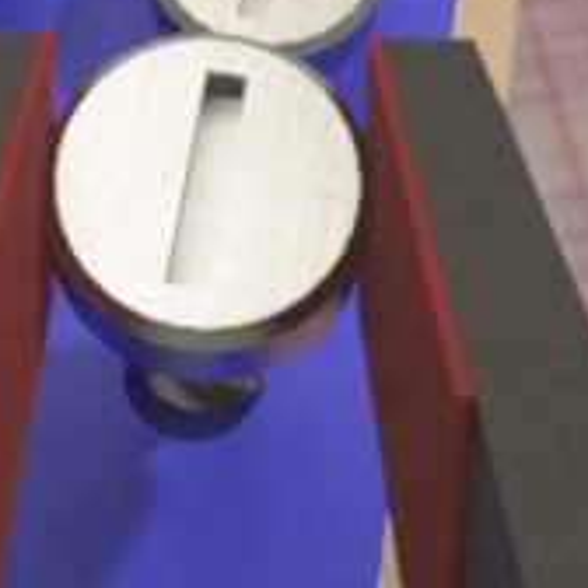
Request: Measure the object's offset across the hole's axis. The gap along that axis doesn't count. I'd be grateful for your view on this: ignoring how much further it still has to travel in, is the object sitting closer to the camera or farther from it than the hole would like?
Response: closer
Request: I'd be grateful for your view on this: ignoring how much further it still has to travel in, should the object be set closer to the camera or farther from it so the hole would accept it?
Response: farther
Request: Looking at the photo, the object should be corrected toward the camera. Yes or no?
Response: No
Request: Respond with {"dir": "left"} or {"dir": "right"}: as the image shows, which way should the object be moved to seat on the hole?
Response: {"dir": "left"}
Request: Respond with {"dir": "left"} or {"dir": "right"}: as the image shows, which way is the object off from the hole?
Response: {"dir": "right"}
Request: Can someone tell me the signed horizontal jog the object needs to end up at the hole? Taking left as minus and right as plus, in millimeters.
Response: -0.8 mm
